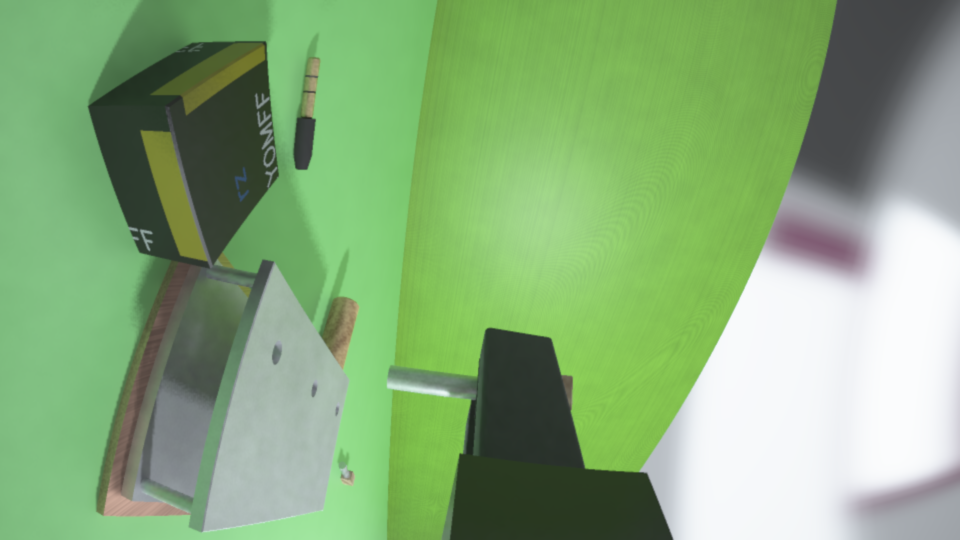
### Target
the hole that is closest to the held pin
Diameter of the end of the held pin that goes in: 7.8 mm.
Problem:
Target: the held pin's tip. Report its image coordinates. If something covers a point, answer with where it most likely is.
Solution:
(389, 376)

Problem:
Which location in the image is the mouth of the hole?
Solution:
(277, 352)

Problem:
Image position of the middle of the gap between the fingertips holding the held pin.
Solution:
(507, 385)

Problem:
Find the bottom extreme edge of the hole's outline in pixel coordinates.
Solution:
(274, 364)

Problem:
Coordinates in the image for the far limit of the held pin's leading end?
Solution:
(391, 376)

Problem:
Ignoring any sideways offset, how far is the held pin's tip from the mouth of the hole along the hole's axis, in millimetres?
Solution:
40.5 mm

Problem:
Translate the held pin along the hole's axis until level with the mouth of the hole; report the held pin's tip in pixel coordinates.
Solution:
(276, 352)

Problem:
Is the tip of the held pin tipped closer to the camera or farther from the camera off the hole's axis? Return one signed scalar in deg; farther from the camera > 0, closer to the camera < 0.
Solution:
2

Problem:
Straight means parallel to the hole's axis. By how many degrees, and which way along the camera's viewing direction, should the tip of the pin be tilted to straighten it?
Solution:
2° toward the camera

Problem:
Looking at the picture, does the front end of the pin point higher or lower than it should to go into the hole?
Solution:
lower

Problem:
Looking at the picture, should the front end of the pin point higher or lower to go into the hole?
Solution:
higher
